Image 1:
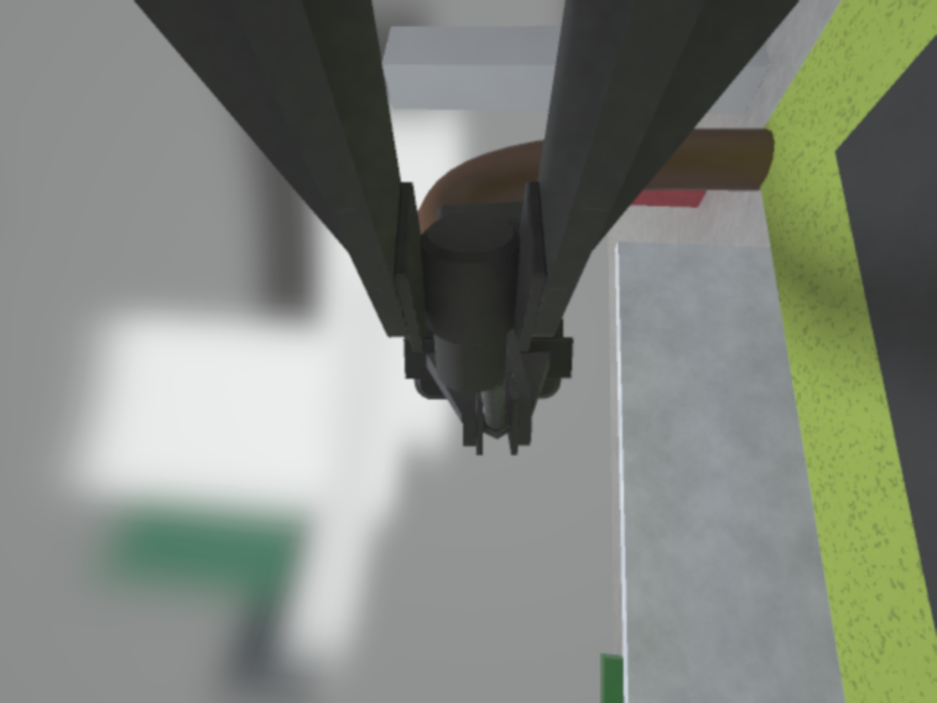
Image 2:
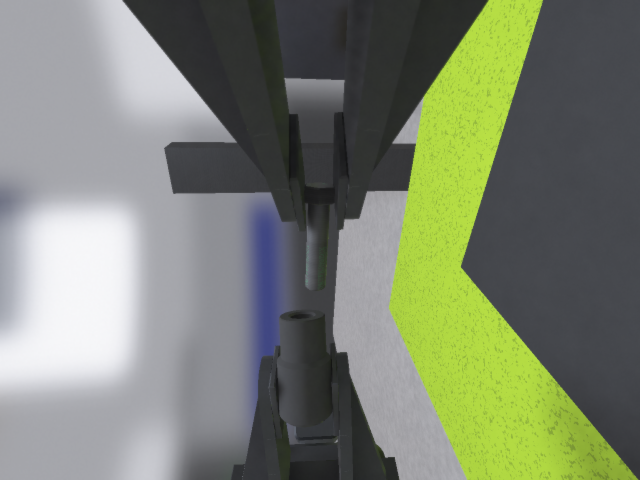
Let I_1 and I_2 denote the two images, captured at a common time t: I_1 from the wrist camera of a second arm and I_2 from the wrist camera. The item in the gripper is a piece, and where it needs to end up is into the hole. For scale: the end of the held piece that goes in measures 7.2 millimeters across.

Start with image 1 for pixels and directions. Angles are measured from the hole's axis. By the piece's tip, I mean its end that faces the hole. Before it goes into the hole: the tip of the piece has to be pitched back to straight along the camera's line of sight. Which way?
Away from the lens
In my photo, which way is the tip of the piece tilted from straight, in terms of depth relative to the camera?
Toward the camera
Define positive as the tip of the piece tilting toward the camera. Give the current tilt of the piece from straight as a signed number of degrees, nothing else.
18
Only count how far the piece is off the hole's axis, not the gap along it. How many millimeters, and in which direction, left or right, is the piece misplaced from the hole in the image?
5.6 mm, right
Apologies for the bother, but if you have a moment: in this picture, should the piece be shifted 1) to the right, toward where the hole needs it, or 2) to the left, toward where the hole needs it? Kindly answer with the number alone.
2
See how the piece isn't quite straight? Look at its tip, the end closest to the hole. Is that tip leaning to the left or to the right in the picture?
Left
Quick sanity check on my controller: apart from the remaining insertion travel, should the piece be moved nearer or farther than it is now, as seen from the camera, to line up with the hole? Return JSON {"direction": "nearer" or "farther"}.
{"direction": "nearer"}
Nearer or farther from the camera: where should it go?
nearer
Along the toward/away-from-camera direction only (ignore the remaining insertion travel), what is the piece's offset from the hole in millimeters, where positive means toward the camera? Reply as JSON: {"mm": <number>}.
{"mm": -9.9}
